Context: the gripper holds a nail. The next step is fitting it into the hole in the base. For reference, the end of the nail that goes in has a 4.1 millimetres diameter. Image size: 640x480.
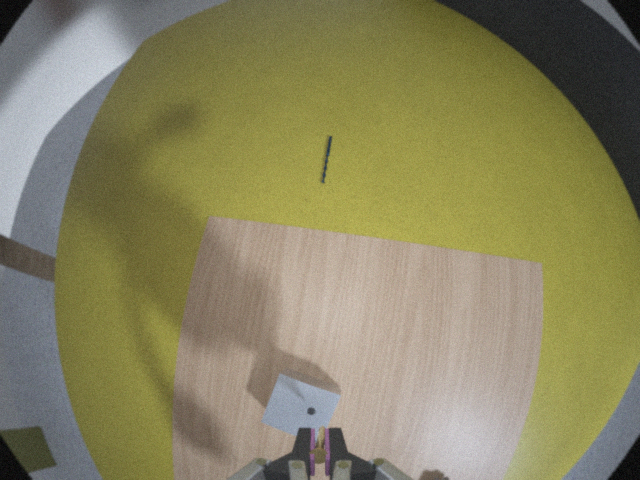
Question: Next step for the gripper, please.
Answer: Swing the nail's rear end 4° away from the camera, pivoting on its tip. Shift the nail 9.1 mm left and 2.5 mm towards the camera. Then slide it straight in.
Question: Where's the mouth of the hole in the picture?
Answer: (311, 411)
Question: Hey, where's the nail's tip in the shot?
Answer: (322, 425)
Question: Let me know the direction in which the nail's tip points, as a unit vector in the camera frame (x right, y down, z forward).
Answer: [0.06, 0.38, 0.92]
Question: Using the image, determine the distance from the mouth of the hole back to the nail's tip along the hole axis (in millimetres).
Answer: 14.3 mm
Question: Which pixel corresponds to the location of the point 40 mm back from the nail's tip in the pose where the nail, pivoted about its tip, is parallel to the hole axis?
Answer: (318, 460)
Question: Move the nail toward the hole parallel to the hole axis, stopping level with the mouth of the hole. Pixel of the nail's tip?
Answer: (323, 416)
